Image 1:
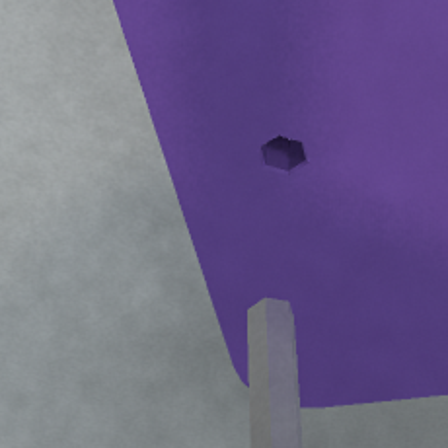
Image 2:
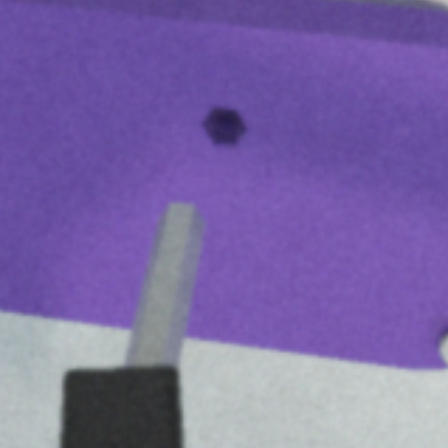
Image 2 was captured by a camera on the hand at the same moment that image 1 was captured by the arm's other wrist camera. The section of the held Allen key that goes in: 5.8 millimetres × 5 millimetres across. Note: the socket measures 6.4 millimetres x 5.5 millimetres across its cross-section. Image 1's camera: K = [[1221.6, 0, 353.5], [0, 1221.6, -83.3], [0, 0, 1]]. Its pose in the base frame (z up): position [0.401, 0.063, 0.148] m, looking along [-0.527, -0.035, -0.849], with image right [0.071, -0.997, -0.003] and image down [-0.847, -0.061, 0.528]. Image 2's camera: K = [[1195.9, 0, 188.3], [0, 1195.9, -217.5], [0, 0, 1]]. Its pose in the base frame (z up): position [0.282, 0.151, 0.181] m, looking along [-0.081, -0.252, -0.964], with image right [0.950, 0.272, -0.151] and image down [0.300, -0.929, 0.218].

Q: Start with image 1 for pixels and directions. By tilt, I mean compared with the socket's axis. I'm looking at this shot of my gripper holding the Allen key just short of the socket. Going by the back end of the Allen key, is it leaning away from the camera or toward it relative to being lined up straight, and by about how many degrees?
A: Toward the camera, 3°

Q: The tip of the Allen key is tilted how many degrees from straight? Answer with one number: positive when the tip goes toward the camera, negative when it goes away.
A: -3°

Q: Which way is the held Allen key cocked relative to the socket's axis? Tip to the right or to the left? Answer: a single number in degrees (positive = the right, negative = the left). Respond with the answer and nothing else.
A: -5

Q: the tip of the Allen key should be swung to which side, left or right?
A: right

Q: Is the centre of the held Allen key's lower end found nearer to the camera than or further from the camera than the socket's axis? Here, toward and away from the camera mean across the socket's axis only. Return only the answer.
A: further

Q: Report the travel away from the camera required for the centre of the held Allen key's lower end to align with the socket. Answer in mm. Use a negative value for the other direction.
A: -2
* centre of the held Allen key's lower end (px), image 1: (270, 312)
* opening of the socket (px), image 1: (283, 155)
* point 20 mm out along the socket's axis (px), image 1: (274, 271)
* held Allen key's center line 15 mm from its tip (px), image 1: (275, 420)
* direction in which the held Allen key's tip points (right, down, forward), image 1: [-0.09, -0.49, 0.86]
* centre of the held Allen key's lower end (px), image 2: (182, 218)
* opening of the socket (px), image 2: (223, 127)
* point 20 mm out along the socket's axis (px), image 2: (203, 206)
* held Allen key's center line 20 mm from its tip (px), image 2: (156, 341)
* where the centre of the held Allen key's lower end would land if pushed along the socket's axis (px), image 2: (209, 121)
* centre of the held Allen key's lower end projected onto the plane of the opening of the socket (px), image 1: (281, 167)

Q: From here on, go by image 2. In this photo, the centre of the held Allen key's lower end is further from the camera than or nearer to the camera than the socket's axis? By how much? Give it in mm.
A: 0 mm

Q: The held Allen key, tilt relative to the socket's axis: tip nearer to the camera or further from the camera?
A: nearer

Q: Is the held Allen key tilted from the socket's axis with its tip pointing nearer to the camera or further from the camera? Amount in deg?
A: nearer, 6 degrees
